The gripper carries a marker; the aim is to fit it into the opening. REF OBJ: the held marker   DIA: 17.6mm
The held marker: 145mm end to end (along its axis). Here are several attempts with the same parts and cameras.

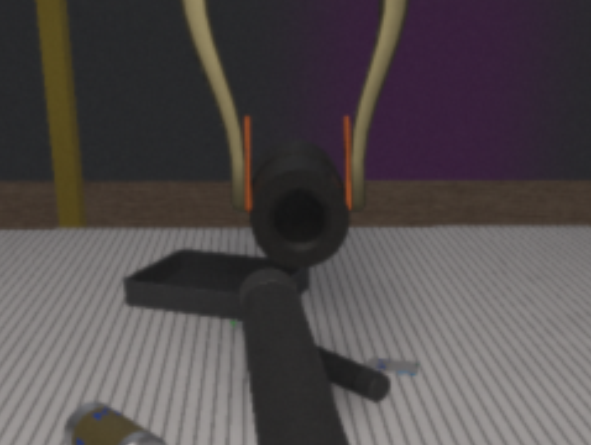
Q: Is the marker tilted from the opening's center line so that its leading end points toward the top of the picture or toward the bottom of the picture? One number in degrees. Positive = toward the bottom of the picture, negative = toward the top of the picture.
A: 0
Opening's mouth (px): (300, 219)
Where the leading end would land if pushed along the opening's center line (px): (268, 249)
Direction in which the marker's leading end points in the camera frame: [-0.11, -0.37, 0.92]

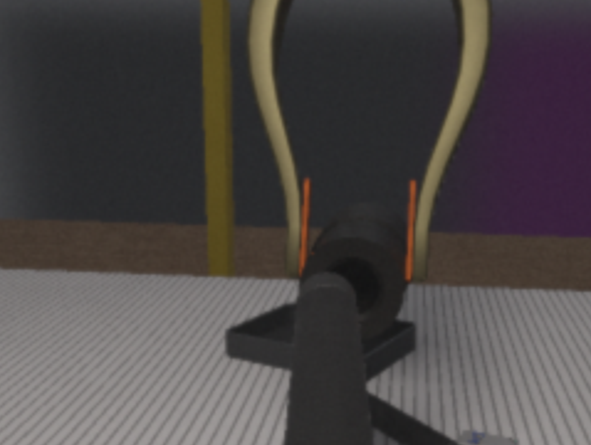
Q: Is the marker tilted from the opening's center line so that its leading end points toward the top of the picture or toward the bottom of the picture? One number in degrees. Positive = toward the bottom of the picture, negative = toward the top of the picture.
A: -3
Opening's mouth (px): (351, 290)
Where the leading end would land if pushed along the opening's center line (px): (336, 278)
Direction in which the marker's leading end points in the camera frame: [0.01, -0.36, 0.93]

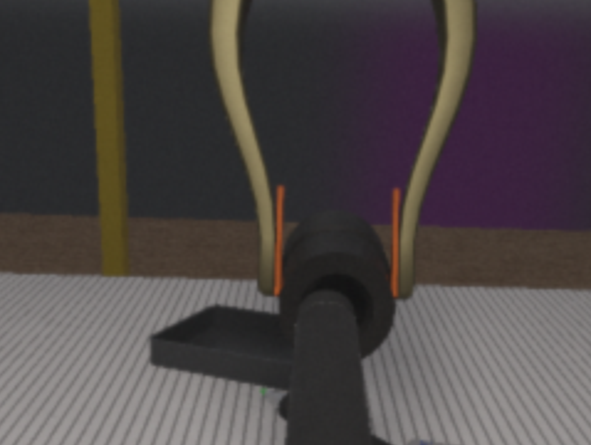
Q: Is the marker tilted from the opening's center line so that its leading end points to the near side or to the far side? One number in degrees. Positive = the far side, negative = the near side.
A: 0
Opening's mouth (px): (336, 309)
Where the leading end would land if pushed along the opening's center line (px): (326, 317)
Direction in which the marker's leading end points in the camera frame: [0.01, -0.32, 0.95]

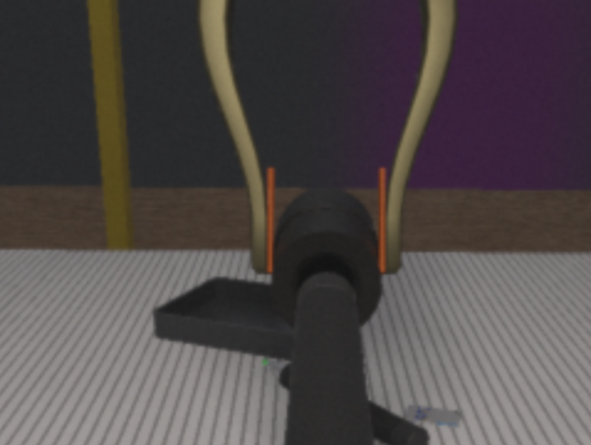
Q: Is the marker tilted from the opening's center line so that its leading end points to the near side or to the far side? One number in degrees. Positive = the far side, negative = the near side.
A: 0
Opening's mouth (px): (326, 286)
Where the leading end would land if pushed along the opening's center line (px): (326, 286)
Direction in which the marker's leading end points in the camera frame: [0.01, -0.36, 0.93]
